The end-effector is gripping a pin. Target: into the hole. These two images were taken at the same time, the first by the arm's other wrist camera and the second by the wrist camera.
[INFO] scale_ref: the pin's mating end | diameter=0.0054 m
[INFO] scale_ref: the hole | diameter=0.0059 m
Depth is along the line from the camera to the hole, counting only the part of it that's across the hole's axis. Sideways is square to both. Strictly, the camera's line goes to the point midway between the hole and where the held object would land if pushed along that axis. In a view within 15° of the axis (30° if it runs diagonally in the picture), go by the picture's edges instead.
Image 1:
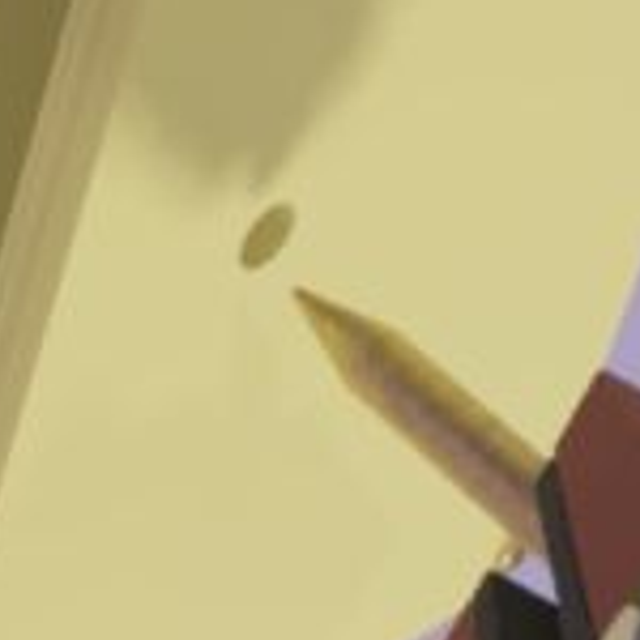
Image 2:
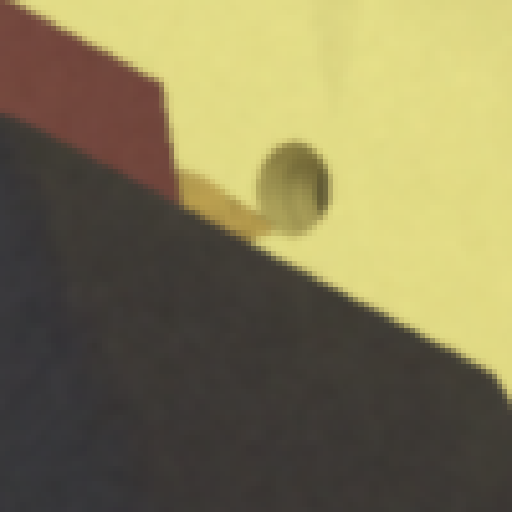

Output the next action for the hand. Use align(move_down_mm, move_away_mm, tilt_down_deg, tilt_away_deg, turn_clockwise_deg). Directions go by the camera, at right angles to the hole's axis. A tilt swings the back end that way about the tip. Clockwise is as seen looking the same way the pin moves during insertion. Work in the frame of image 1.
align(-1.9, 4.0, -3, -2, 0)
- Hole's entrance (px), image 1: (267, 236)
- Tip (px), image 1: (294, 290)
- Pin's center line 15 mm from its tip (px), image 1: (444, 422)
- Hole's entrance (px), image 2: (293, 189)
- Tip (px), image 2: (268, 228)
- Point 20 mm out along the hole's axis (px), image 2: (73, 173)
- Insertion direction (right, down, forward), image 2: [0.72, 0.09, 0.69]
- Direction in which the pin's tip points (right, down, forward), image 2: [0.70, 0.15, 0.70]
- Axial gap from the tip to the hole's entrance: 6.6 mm
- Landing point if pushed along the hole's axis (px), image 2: (337, 232)
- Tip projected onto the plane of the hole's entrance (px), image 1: (231, 241)
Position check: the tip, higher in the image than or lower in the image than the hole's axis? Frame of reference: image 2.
Lower
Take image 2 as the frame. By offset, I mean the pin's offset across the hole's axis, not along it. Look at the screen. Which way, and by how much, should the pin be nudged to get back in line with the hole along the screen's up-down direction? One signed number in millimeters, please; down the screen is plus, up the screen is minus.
-2.5 mm
